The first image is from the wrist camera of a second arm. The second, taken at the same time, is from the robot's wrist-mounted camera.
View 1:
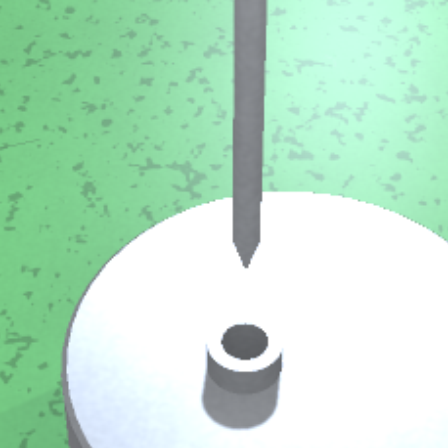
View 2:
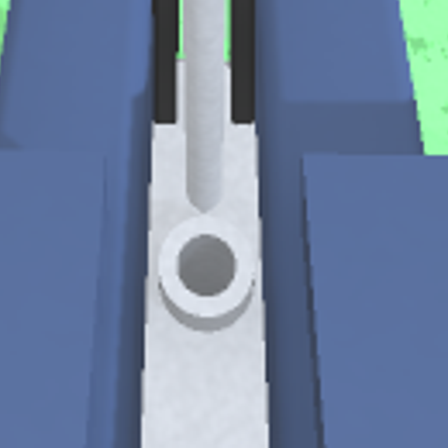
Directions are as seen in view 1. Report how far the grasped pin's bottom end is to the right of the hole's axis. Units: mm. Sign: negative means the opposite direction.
0
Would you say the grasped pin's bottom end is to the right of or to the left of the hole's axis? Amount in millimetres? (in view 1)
0 mm
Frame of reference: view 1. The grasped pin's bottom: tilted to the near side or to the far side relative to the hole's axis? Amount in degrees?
0°
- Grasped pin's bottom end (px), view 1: (245, 267)
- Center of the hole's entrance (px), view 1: (244, 341)
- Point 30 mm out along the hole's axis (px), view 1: (250, 98)
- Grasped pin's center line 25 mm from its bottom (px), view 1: (249, 46)
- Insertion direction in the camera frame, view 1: [0.00, 0.65, 0.76]
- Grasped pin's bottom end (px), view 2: (204, 211)
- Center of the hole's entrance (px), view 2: (206, 265)
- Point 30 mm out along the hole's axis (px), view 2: (206, 96)
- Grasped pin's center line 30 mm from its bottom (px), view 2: (203, 16)
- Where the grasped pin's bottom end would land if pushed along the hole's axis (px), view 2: (204, 263)
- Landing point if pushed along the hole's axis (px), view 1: (244, 343)
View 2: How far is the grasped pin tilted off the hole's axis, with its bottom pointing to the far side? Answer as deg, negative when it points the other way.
0
